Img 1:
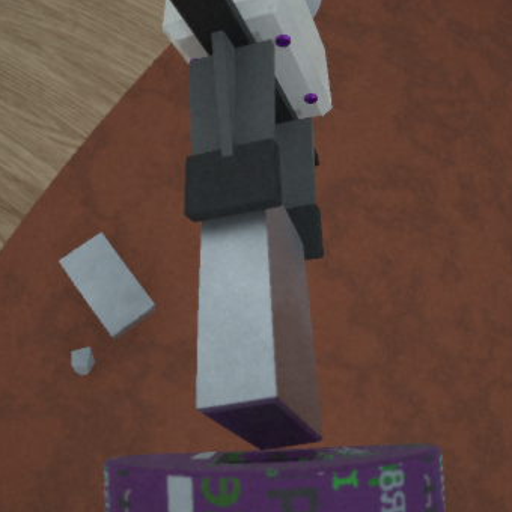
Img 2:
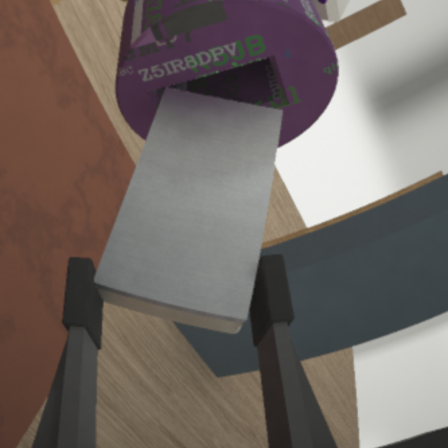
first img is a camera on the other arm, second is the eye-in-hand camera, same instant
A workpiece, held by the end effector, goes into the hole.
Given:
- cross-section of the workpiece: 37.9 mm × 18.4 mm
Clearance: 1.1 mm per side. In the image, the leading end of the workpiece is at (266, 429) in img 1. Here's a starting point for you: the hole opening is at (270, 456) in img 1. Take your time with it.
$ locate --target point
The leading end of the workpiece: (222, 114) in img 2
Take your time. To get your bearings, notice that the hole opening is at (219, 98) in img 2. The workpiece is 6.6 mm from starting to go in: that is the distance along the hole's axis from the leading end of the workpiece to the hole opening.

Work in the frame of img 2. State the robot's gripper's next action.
Swing the workpiece's back end 17° right and 4° towards the camera, pivoting on its tip. Turn it 21° counterclockwise, as seen from its back end. Then guide it straight in.

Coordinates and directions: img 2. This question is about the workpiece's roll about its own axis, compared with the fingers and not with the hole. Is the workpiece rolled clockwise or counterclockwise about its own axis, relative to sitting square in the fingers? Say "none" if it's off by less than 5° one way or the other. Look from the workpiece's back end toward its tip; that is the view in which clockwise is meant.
none

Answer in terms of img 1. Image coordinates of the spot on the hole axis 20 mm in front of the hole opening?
(266, 375)

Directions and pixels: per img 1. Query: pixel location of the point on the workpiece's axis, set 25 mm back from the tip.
(262, 339)

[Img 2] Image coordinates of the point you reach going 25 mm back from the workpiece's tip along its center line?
(205, 178)

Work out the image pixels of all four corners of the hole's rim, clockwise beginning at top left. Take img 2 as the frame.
(153, 94), (269, 61), (282, 101), (175, 131)

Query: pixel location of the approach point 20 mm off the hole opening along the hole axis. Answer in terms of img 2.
(225, 144)

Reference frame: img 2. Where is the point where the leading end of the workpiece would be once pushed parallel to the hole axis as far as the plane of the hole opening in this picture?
(220, 100)

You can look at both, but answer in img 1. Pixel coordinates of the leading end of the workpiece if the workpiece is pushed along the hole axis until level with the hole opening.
(268, 456)
